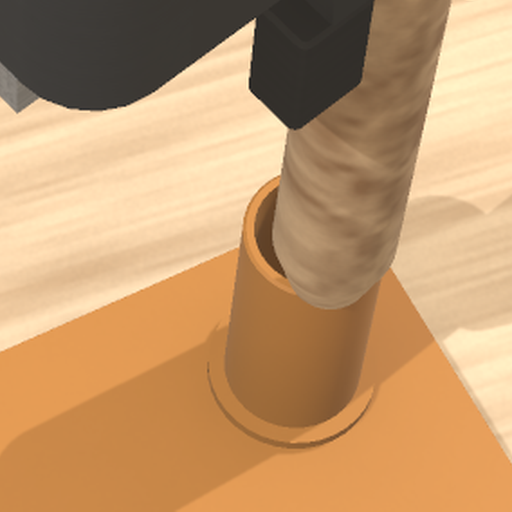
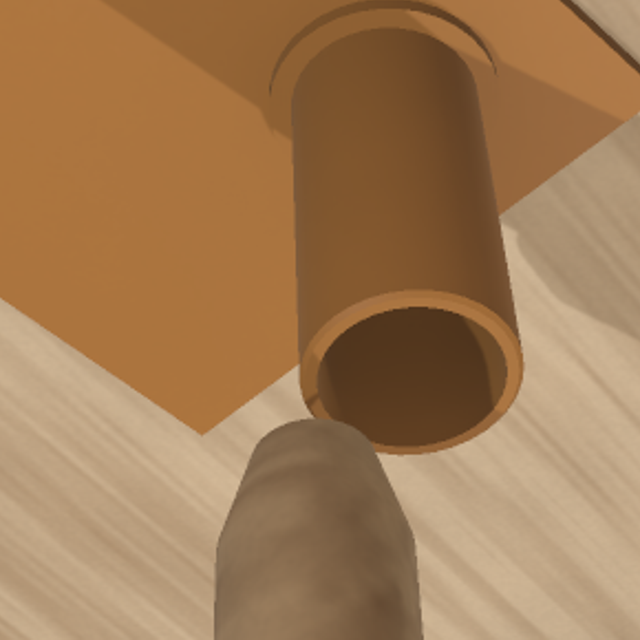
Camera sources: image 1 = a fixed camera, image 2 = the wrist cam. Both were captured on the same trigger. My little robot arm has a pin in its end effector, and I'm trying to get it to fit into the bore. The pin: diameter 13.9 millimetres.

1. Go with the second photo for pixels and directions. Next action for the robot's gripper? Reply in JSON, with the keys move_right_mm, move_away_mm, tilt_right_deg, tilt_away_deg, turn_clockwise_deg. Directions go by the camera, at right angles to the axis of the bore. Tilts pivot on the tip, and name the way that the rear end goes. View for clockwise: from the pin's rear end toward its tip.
{"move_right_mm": 7.8, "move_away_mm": -2.5, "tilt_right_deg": 0, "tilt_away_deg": 0, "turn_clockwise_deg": 0}
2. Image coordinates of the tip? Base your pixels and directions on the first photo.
(328, 272)
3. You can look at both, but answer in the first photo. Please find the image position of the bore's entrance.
(316, 230)
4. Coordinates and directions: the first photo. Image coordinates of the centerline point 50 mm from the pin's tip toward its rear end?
(370, 42)
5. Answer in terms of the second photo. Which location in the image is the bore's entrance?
(412, 378)
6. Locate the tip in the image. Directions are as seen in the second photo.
(313, 463)
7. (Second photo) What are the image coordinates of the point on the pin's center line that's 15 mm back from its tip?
(318, 631)
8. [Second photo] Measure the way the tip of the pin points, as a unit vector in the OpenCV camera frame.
[-0.06, -0.54, 0.84]
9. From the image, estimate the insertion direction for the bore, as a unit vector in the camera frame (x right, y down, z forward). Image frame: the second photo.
[-0.07, -0.54, 0.84]
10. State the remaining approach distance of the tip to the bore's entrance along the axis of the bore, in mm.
5.4 mm
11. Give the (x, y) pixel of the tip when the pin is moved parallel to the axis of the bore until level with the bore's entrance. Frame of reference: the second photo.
(311, 410)
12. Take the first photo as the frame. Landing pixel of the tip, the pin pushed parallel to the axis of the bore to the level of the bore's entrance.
(324, 294)
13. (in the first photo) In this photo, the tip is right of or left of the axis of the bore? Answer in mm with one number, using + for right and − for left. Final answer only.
2.2
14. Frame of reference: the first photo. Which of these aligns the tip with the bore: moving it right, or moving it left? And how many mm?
Left, 2.2 mm
